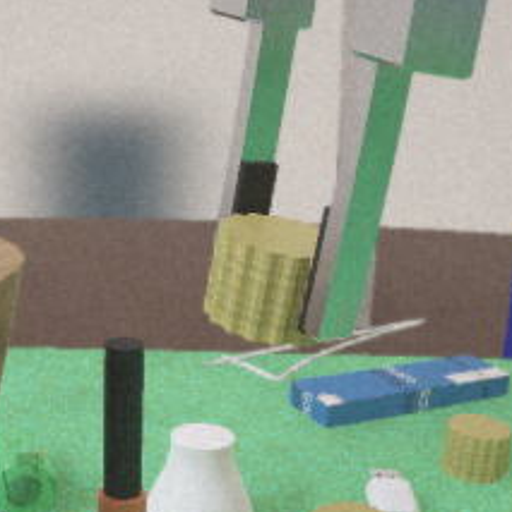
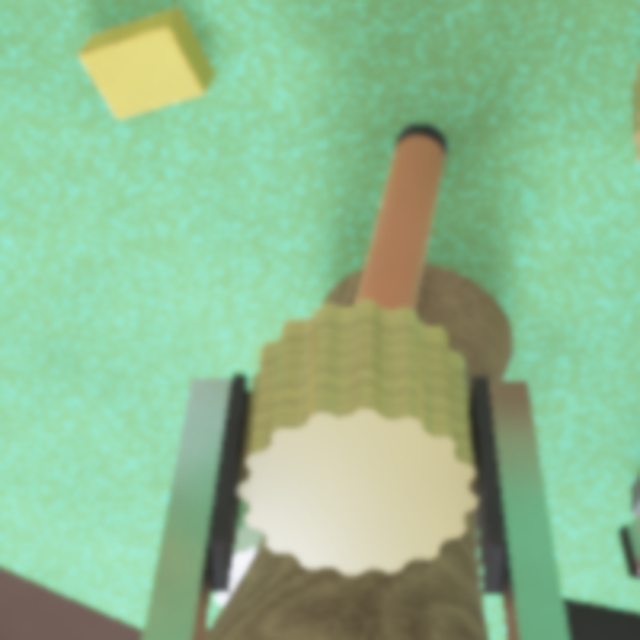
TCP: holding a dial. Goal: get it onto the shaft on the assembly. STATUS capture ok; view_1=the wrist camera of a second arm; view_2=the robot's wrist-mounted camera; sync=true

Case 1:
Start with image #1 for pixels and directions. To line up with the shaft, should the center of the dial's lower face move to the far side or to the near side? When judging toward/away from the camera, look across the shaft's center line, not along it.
Near side
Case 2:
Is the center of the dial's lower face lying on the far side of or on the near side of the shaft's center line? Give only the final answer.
Far side
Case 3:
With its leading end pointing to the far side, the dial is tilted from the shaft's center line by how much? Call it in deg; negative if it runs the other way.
6.1
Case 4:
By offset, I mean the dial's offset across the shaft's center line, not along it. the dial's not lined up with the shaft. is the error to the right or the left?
to the right
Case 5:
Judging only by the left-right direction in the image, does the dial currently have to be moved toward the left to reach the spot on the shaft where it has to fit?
Yes
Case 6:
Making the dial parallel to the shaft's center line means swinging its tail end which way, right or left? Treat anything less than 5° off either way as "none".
Left
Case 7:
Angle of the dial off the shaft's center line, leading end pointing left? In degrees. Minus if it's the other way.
7.6
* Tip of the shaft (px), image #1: (124, 343)
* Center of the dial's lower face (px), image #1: (267, 318)
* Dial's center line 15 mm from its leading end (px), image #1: (280, 255)
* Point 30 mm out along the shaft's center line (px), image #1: (125, 202)
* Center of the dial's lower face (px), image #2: (359, 383)
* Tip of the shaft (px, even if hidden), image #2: (335, 521)
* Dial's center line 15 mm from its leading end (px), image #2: (358, 466)
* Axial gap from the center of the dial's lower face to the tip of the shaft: 2.6 mm
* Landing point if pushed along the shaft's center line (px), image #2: (363, 370)
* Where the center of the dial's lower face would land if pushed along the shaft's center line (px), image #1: (266, 329)
